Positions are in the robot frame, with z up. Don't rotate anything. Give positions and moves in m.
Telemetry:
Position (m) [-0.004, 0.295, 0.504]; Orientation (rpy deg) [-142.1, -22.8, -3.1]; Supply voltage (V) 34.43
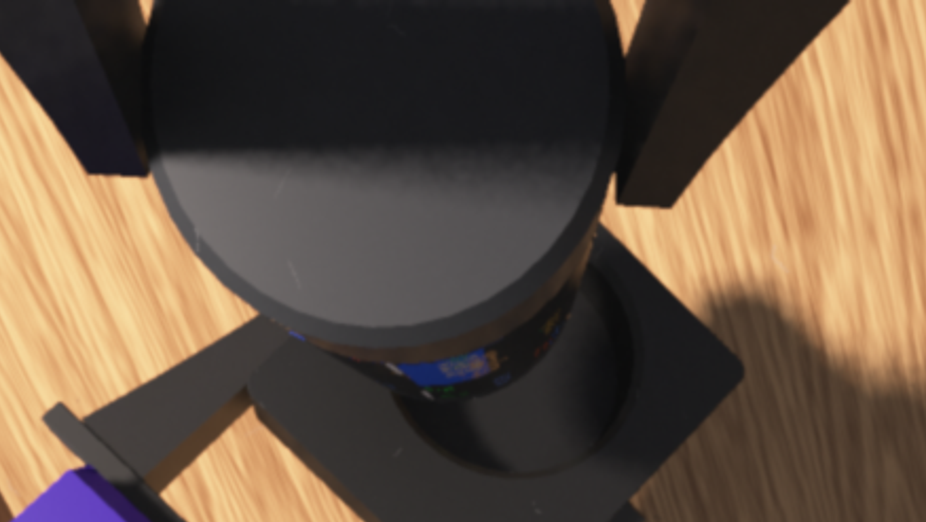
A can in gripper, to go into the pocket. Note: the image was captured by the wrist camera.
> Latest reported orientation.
[-142.1, -22.8, -3.1]
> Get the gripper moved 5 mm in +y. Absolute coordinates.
[-0.004, 0.300, 0.504]
